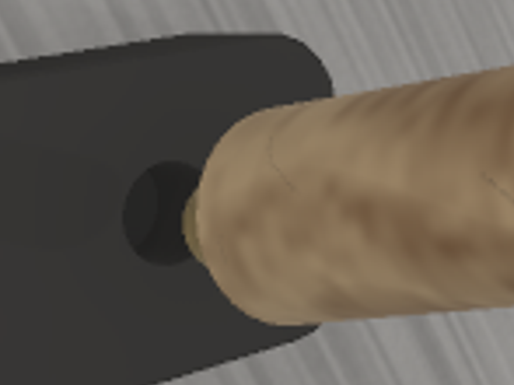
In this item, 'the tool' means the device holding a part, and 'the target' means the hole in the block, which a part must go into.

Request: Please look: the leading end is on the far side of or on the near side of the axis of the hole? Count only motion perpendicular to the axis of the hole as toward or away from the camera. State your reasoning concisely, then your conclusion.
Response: Leading end at (221, 224), hole at (169, 213)
Gap along the axis ≈ 4.9 mm
Pushed straight in, it lands at (188, 219)
Its miss has a component of 19.4 px to the far side
Scale that way ≈ 10.29 px/mm
Offset = 19.4 / 10.29 = 1.9 mm
Answer: Far side
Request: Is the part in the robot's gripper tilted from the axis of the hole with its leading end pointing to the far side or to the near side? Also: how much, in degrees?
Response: 1° to the near side
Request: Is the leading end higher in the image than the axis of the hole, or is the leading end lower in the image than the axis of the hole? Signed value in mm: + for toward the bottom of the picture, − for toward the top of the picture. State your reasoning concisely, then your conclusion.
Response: Leading end at (221, 224), hole at (169, 213)
Gap along the axis ≈ 4.9 mm
Pushed straight in, it lands at (188, 219)
Its miss has a component of 4.0 px toward the bottom of the picture
Scale that way ≈ 12.07 px/mm
Offset = 4.0 / 12.07 = 0.3 mm
Answer: +0.3
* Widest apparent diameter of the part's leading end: 94 px
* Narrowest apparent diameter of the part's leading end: 78 px
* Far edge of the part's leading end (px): (259, 229)
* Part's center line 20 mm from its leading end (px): (378, 203)
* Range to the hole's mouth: 16.1 cm
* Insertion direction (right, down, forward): [-0.74, 0.02, 0.68]
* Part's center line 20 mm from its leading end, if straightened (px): (371, 244)
